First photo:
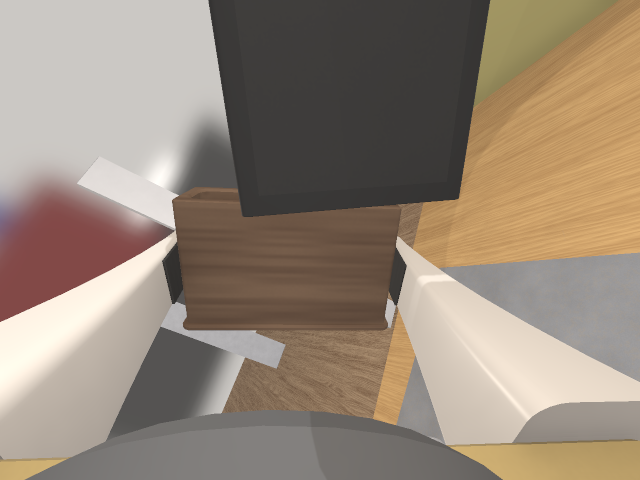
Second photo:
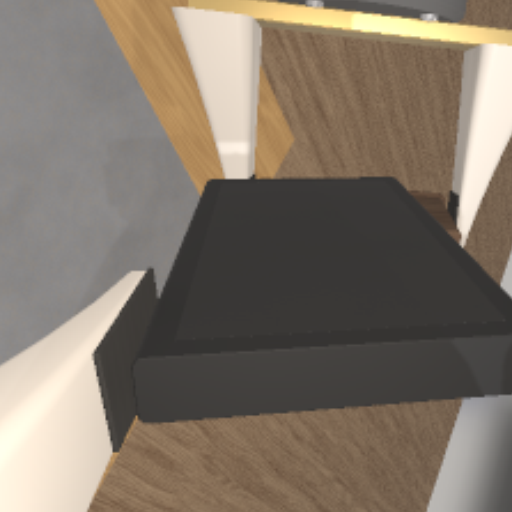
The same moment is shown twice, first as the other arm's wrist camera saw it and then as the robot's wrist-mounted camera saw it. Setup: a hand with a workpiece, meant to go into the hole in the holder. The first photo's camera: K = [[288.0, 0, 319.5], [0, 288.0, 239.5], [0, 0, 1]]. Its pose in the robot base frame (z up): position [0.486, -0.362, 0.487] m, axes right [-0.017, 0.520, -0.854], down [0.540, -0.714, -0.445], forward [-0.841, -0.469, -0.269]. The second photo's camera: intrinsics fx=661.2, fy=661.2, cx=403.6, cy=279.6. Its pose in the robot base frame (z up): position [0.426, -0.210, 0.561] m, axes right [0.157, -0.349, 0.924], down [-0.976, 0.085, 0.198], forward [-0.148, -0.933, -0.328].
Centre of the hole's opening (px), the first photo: (291, 196)
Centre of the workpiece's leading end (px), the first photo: (351, 203)
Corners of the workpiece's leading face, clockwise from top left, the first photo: (244, 206), (441, 190), (461, 199), (241, 217)
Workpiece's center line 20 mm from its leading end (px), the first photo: (352, 121)
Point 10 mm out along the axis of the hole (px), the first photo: (291, 165)
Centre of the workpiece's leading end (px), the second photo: (304, 193)
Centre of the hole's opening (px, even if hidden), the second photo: (353, 255)
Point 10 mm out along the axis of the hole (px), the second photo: (354, 266)
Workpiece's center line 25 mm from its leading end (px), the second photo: (309, 213)
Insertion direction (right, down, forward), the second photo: [-0.10, -0.37, 0.92]
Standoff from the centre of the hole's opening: 3.1 mm
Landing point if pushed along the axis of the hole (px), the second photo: (304, 191)
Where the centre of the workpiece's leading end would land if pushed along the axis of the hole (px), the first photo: (350, 214)
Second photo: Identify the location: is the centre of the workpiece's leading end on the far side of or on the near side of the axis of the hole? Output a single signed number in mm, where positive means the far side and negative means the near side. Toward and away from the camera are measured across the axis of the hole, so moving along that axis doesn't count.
-20.3
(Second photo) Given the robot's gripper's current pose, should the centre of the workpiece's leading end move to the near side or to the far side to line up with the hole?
Far side
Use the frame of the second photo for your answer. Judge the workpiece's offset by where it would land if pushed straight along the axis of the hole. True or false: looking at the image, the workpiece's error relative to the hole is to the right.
False
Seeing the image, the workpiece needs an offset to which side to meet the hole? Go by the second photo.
The right
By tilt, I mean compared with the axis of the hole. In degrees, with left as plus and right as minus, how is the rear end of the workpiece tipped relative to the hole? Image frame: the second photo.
-6°
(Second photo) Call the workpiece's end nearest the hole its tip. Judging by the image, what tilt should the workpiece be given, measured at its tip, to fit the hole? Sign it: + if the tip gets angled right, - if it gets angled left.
6°
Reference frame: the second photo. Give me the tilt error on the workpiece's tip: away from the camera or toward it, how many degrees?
Away from the camera, 3°
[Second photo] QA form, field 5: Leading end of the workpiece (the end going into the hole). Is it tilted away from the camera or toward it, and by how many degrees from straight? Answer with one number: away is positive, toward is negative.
3°
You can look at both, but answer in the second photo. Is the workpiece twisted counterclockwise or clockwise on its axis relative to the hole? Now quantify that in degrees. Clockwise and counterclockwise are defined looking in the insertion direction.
5° counterclockwise
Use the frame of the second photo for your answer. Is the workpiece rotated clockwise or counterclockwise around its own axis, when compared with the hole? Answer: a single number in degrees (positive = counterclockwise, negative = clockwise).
5
